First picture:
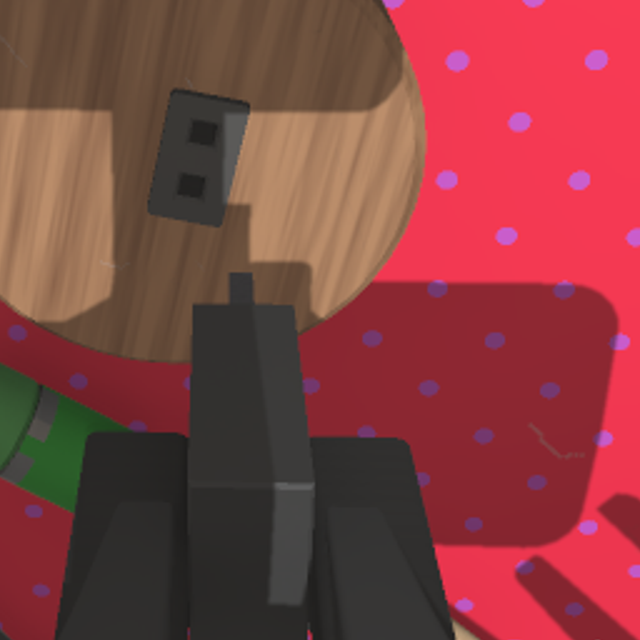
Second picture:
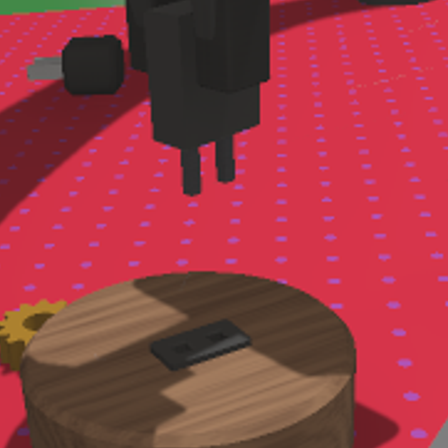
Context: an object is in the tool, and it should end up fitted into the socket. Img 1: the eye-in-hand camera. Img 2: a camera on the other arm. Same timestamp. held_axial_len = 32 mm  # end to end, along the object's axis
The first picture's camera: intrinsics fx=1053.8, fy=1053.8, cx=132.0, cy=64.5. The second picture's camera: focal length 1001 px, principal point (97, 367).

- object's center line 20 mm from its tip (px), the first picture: (245, 458)
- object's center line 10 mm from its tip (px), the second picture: (206, 132)
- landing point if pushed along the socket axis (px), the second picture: (217, 349)

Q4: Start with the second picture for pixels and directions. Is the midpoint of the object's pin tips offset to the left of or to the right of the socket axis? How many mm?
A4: 3.3 mm right

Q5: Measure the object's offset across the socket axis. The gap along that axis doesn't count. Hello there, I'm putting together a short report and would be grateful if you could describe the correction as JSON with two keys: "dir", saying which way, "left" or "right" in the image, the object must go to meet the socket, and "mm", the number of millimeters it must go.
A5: {"dir": "left", "mm": 3.3}
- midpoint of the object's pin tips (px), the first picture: (240, 315)

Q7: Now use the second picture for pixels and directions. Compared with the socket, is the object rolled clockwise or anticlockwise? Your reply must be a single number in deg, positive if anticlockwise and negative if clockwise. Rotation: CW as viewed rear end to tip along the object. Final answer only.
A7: +12

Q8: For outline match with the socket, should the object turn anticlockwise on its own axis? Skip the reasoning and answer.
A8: no
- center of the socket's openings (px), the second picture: (200, 341)

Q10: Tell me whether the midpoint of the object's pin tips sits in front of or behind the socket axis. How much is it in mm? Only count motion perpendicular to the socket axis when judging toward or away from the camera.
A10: 3.6 mm in front

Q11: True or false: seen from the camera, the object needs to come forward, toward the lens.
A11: False
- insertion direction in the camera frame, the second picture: [0.10, 0.85, 0.51]
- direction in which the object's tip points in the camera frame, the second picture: [0.10, 0.85, 0.51]
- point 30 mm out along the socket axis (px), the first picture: (192, 294)
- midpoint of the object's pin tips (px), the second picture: (209, 186)

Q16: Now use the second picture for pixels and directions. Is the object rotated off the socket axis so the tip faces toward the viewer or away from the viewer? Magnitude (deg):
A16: 0 deg
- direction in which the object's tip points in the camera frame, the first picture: [0.07, -0.38, 0.92]
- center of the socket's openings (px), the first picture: (197, 161)
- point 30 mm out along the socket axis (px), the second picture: (191, 200)
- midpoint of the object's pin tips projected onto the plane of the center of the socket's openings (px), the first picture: (234, 160)

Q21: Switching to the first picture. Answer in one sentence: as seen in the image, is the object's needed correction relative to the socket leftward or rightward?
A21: Its needed correction is leftward.

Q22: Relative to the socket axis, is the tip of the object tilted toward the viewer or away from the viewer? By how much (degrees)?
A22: 0 deg
